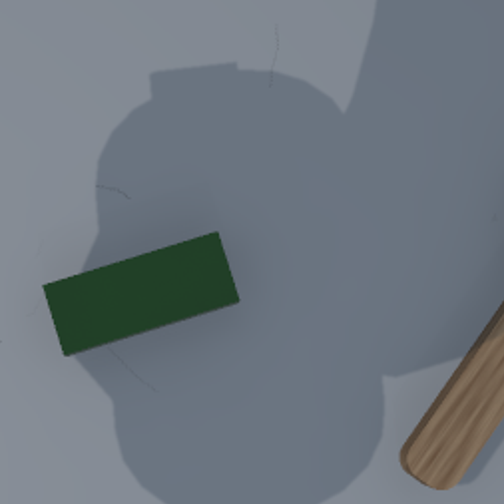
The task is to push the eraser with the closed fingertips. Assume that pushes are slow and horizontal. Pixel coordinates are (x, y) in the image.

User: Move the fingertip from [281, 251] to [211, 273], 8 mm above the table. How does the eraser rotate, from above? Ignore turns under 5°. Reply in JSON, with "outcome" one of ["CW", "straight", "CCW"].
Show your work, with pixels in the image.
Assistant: In the image, it goes mostly left.
The center of mass is at [141, 294].
The push's line passes through the center of mass.
Pushing left, through the center of mass, slides it with almost no turn.
Answer: {"outcome": "straight"}
